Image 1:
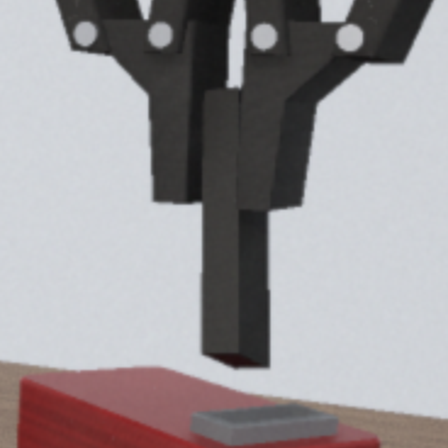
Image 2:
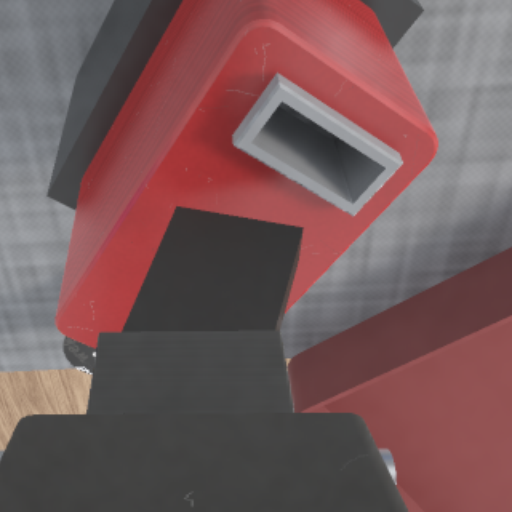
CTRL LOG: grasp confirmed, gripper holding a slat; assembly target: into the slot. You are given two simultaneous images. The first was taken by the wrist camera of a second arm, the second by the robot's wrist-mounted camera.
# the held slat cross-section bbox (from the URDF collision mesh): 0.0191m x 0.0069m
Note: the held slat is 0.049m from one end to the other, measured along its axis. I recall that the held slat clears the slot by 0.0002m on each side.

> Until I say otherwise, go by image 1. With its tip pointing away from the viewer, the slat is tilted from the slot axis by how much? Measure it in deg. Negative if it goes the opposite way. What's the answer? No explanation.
-18

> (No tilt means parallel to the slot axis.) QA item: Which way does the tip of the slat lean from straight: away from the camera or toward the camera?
The tip leans 18° toward the camera.

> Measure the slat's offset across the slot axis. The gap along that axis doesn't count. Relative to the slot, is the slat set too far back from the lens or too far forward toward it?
Too far back from the lens, 14.0 mm.

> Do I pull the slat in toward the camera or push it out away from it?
Pull it in toward the camera, 14.0 mm.

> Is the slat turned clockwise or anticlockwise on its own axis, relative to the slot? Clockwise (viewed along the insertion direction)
anticlockwise

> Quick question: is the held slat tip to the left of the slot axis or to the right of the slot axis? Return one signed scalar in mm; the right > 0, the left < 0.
-5.4

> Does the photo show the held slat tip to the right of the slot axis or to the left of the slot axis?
left

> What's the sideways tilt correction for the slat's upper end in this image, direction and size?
Right, 3°
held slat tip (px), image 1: (236, 362)
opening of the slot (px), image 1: (265, 413)
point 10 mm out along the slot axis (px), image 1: (267, 355)
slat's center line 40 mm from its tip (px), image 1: (236, 150)
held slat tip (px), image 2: (238, 233)
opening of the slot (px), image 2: (319, 155)
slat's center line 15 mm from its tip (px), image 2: (212, 305)
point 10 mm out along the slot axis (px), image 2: (329, 192)
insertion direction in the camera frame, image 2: [0.01, -0.73, 0.68]
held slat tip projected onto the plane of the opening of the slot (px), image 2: (236, 211)
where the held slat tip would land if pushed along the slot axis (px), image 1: (234, 394)

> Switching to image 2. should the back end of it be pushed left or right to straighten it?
right

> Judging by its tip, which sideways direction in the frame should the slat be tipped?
Left

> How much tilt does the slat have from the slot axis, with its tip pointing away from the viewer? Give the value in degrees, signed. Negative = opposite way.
-4
